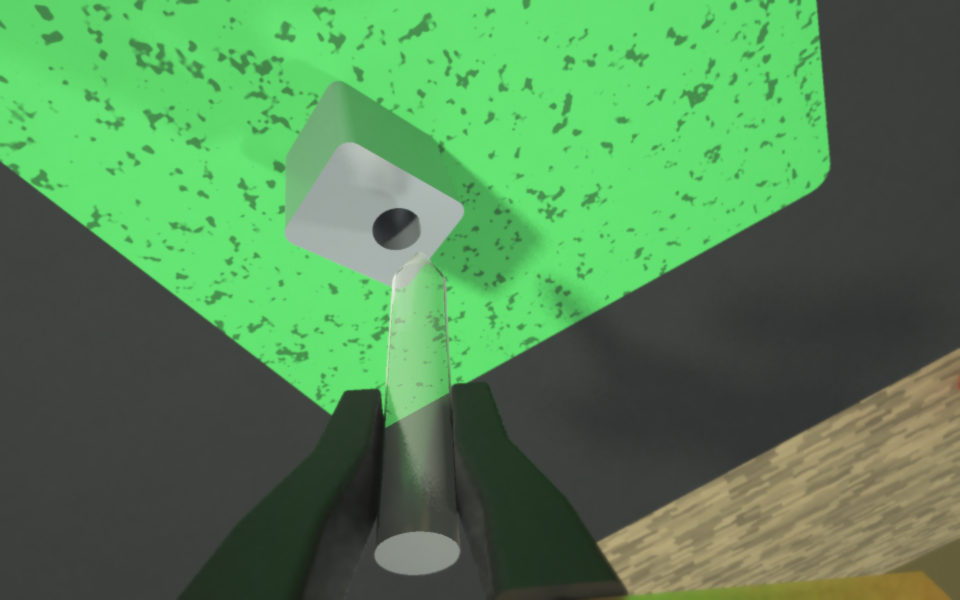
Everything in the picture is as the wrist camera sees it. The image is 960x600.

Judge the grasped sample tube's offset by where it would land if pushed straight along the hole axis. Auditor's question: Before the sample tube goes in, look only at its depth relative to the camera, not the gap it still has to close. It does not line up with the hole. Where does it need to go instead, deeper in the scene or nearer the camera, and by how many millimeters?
Deeper in the scene, 2.3 mm

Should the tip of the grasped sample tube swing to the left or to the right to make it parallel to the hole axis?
left

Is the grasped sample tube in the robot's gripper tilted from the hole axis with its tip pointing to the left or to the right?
right

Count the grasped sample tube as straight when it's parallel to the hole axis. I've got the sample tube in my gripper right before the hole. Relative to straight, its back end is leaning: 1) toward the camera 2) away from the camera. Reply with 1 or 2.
1

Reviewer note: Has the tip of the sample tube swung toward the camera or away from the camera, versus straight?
The tip has swung 3° away from the camera.

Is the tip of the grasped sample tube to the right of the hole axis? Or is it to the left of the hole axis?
right

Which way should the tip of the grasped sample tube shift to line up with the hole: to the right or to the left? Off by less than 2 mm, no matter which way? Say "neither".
left

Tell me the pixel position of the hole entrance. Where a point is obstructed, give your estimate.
(397, 229)

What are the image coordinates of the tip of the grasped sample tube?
(419, 257)

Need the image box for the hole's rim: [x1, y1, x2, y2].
[372, 208, 421, 250]

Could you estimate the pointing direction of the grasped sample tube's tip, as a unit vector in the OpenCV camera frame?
[-0.08, -0.63, 0.77]

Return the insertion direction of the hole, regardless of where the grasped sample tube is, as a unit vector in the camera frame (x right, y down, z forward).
[-0.24, -0.63, 0.74]

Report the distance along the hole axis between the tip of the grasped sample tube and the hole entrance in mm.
21.4 mm

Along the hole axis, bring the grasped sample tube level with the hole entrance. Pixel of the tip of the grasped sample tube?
(409, 220)
